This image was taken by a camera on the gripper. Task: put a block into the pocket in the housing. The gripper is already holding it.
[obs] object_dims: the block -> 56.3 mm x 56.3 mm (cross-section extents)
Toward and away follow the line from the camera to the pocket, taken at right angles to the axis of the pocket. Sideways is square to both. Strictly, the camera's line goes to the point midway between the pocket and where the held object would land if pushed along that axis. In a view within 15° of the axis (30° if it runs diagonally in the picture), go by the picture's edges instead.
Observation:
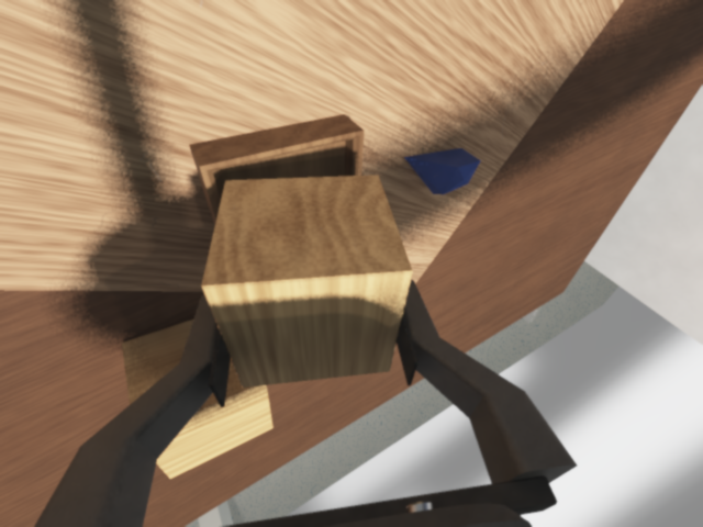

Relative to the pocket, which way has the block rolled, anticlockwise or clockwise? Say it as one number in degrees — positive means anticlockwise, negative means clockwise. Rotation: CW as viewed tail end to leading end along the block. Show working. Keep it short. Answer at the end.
Across its leading end, its midline runs from (240, 238) to (372, 231)
Matched to the pocket, that would run from (240, 239) to (372, 230)
So it's rolled about 1° clockwise
Final answer: -1

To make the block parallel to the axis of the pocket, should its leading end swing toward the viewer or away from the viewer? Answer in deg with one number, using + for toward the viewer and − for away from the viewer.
10

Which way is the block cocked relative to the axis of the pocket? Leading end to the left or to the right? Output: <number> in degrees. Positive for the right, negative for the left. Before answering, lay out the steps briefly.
Leading end at (308, 235)
50 mm back along its center line: (314, 332)
If it were straight, that would be at (368, 320)
The difference has a component of 49.5 px to the left
At about 2.98 px/mm, that's 49.5 / 2.98 = 16.6 mm
Its tail end leans asin(16.6 / 50) = 19° that way, so its leading end points to the right
Final answer: 19

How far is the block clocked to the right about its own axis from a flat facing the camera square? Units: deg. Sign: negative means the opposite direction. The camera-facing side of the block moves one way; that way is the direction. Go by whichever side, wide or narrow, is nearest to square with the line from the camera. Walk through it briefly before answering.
Across its leading end, its midline runs from (240, 238) to (372, 231)
Square to the camera, that would run from (240, 238) to (372, 231)
So it's rolled about 0°
Final answer: 0

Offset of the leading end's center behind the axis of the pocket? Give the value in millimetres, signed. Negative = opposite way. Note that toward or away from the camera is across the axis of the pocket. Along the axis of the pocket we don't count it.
1.7

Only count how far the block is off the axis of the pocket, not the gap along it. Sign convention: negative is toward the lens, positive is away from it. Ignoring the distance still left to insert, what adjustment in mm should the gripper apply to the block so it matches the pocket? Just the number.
-1.7

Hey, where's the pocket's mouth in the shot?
(296, 215)

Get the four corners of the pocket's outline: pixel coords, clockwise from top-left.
(213, 173), (355, 140), (351, 243), (244, 281)

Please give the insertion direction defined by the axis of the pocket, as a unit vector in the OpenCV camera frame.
[-0.49, -0.64, 0.59]

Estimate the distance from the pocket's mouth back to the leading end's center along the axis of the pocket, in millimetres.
12.2

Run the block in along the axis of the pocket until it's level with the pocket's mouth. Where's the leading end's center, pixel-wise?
(296, 219)

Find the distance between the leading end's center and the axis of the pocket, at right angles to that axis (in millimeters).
1.8
